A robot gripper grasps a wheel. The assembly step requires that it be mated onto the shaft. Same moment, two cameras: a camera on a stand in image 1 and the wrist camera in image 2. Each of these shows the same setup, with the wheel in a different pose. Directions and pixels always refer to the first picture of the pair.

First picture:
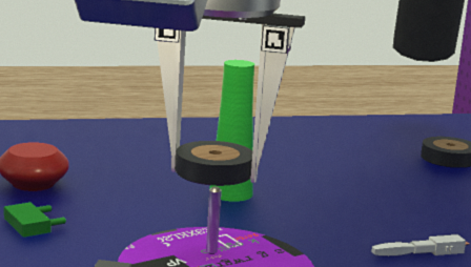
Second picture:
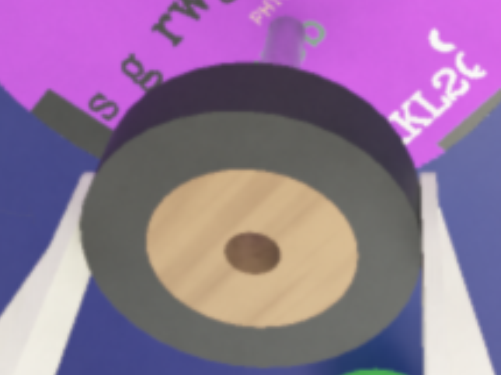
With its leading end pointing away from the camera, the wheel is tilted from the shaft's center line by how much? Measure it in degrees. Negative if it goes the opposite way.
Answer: 0

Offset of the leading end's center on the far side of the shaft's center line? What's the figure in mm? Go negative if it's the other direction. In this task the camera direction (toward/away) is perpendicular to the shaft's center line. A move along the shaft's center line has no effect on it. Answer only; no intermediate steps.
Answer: 0

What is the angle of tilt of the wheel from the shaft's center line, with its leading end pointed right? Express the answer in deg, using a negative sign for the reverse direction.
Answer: 0

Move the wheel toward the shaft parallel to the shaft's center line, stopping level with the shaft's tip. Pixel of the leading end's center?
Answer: (213, 187)

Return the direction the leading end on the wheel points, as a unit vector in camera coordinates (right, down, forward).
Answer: [-0.05, 0.94, 0.33]

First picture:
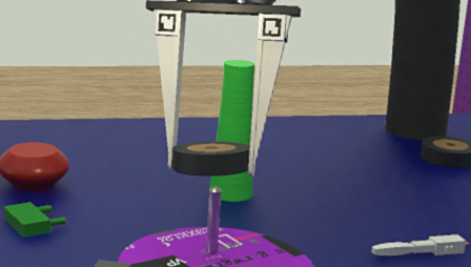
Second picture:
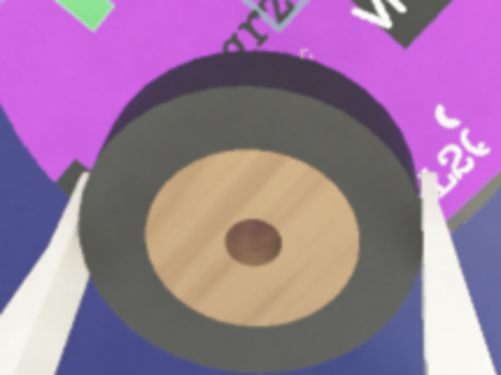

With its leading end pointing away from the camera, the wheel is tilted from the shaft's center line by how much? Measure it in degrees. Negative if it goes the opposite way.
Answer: -8

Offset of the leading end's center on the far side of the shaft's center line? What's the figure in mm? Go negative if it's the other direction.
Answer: -4

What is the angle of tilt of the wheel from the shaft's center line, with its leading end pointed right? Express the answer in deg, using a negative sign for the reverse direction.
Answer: 4

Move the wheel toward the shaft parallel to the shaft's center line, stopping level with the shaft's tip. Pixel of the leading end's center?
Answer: (210, 189)

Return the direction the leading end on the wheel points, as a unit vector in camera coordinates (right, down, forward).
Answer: [0.02, 0.98, 0.19]

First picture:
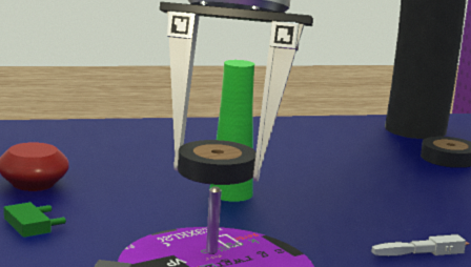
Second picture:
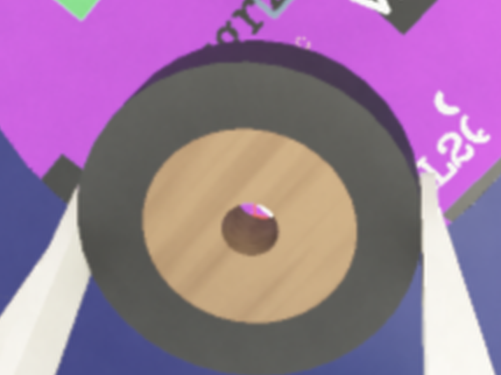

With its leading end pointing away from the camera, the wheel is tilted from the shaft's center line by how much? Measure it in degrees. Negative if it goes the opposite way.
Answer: 0

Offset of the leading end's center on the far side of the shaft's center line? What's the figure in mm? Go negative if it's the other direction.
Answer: 0

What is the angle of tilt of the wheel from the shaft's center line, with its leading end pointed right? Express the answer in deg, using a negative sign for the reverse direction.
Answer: 0

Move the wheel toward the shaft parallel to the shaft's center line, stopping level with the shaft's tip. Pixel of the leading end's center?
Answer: (215, 187)

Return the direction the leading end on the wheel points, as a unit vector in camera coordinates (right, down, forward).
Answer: [-0.05, 0.94, 0.33]

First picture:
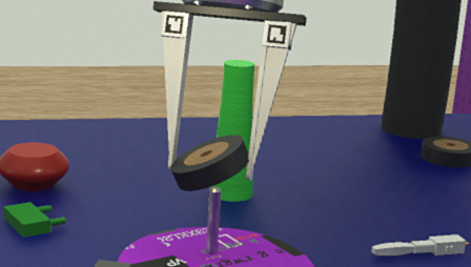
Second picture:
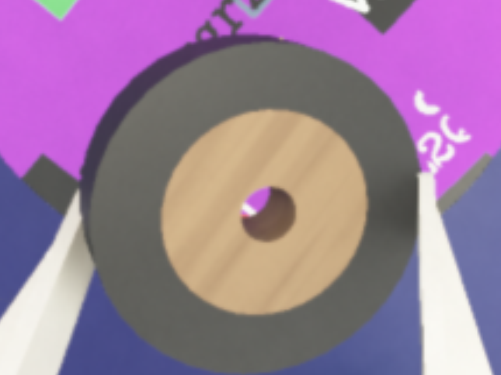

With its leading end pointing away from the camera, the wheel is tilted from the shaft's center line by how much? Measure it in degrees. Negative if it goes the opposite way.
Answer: 1

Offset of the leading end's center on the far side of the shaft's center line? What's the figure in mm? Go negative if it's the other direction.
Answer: 0

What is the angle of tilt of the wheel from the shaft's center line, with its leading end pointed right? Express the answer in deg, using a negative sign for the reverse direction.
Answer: 25

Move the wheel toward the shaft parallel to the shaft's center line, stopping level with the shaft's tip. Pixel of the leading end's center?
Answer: (213, 187)

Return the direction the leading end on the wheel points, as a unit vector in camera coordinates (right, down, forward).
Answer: [0.39, 0.87, 0.30]
